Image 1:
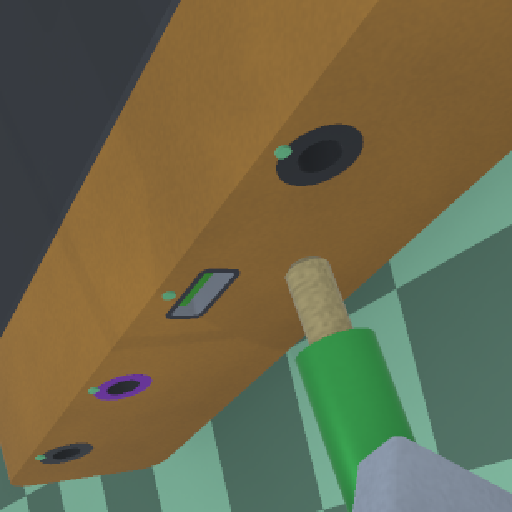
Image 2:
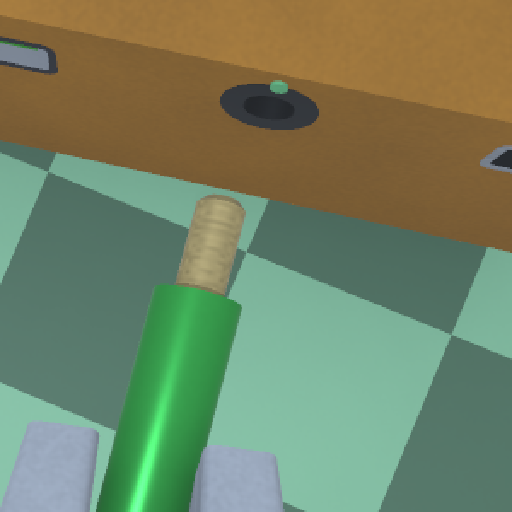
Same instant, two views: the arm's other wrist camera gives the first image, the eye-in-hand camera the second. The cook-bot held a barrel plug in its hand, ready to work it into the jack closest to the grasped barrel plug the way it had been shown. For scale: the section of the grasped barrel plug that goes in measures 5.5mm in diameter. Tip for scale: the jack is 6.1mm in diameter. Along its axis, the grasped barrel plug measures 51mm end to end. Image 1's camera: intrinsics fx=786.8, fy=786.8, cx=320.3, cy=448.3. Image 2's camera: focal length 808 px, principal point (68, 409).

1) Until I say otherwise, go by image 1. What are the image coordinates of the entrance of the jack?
(319, 156)

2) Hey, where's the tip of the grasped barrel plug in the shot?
(305, 264)

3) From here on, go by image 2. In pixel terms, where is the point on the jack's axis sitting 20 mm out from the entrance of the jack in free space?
(229, 273)

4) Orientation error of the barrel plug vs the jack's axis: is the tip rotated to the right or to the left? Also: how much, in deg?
right, 1°

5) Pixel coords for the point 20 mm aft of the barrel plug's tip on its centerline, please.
(176, 378)

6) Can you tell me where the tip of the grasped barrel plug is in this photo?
(222, 200)

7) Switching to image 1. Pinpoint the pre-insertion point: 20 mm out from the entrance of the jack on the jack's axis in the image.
(375, 297)

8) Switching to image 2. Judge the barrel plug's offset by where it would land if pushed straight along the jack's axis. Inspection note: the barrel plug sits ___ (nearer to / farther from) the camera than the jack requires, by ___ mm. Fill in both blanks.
Nearer to, 6.2 mm

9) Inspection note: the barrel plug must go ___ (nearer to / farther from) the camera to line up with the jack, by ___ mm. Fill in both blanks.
Farther from, 6.2 mm

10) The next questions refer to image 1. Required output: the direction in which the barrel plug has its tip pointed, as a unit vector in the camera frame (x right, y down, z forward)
[-0.32, -0.92, 0.20]

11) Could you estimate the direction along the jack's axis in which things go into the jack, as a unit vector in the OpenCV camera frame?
[-0.33, -0.92, 0.22]

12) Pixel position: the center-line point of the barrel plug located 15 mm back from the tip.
(346, 379)

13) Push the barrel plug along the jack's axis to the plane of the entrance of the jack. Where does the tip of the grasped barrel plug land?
(268, 167)

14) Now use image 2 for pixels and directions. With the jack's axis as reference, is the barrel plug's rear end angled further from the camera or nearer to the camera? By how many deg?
0°

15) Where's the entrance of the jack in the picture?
(268, 107)

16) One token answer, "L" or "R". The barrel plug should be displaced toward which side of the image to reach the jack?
R

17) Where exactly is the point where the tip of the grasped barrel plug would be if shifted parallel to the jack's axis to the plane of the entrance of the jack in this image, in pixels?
(251, 79)

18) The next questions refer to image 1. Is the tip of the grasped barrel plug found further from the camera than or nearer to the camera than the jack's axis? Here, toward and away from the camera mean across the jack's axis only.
nearer

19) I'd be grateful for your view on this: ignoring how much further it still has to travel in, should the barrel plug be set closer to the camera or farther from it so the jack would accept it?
farther
